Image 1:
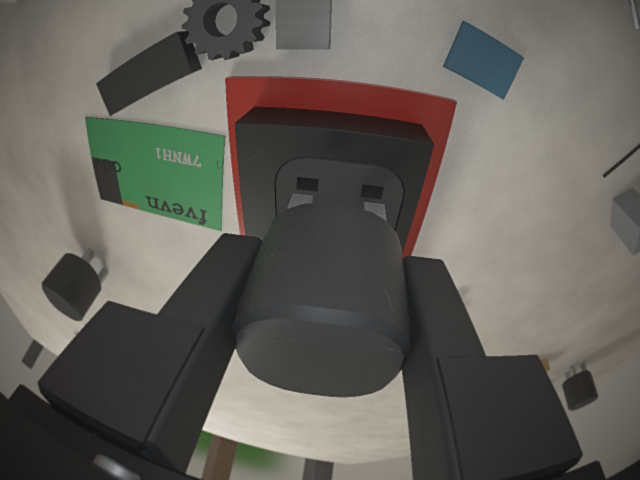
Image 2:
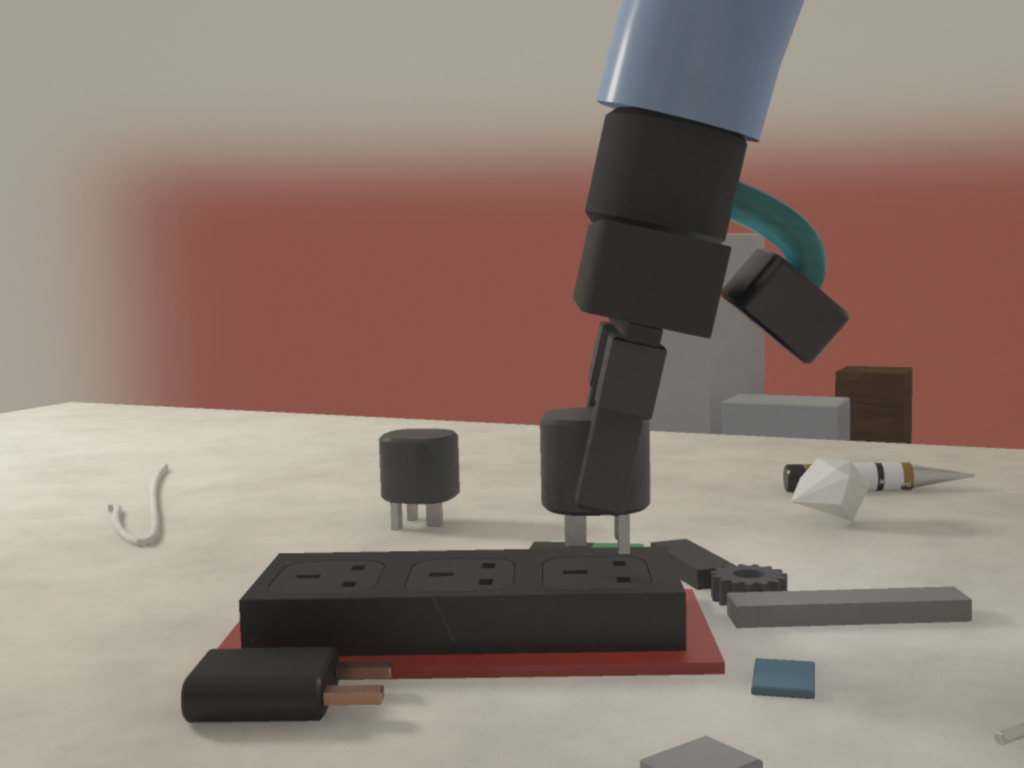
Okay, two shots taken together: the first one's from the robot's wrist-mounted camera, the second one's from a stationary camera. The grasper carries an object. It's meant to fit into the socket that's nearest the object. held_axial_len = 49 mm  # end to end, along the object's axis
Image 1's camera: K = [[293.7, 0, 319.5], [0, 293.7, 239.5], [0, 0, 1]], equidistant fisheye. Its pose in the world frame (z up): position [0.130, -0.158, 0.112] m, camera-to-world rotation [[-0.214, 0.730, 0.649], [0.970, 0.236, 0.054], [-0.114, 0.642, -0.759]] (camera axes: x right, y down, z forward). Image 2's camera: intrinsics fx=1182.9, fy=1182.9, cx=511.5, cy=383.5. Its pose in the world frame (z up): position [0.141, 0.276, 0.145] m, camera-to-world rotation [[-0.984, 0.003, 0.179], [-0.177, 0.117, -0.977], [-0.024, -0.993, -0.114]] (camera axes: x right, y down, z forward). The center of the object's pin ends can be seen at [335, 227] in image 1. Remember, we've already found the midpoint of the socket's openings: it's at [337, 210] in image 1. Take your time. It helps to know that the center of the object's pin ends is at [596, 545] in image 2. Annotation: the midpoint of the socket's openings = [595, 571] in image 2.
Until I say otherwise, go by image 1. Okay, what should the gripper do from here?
It's lined up and straight, so push it straight in.
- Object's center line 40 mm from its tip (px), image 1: [322, 332]
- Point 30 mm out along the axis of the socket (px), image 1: [329, 272]
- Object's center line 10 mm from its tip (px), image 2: [595, 519]
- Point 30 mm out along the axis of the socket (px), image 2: [594, 492]
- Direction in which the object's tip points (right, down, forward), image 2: [0.02, 0.99, 0.11]
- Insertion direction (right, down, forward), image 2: [0.02, 0.99, 0.11]
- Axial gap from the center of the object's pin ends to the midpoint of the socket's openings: 9.9 mm
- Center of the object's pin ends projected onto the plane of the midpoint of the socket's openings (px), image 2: [596, 571]
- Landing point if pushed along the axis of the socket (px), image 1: [337, 210]
